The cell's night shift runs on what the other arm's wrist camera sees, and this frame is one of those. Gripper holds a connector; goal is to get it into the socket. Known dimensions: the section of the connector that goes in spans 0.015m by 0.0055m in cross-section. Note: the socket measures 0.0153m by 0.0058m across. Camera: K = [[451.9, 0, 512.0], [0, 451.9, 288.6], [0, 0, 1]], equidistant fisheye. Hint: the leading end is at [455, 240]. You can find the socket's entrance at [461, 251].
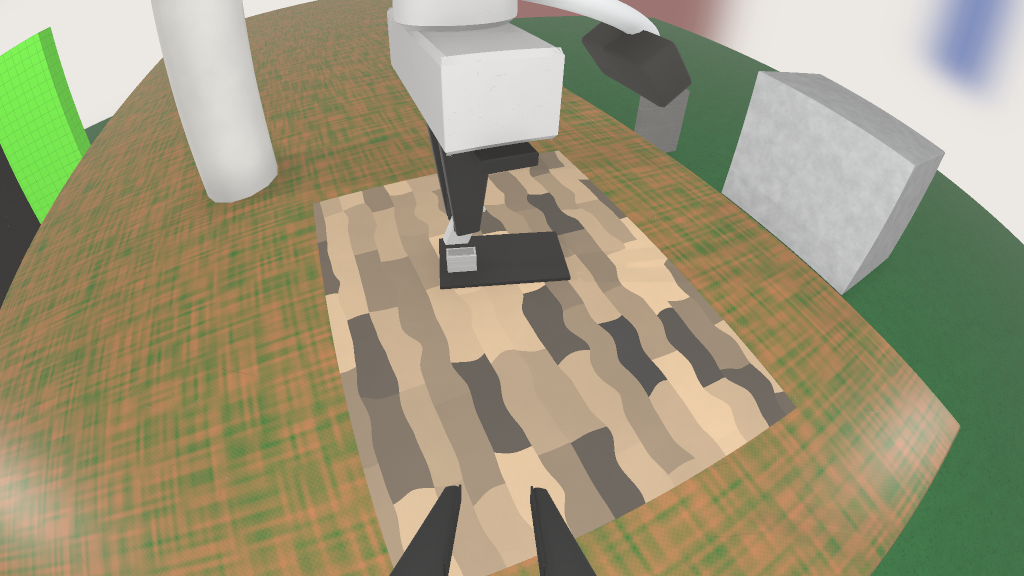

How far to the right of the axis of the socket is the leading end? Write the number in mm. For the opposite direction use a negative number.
-3
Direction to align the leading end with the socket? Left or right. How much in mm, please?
right, 3 mm
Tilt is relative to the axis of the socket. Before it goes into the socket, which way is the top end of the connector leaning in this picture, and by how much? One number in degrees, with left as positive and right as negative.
-20°
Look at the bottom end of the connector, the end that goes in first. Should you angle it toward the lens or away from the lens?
toward
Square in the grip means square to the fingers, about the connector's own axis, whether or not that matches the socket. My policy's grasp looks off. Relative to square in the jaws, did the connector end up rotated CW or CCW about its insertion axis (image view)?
CCW
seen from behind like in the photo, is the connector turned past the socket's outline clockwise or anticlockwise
anticlockwise
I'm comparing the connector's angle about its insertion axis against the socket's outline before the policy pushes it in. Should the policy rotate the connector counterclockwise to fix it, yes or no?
No.
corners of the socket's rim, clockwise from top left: [448, 249], [473, 247], [474, 253], [448, 255]
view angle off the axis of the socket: 50°
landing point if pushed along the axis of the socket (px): [456, 252]
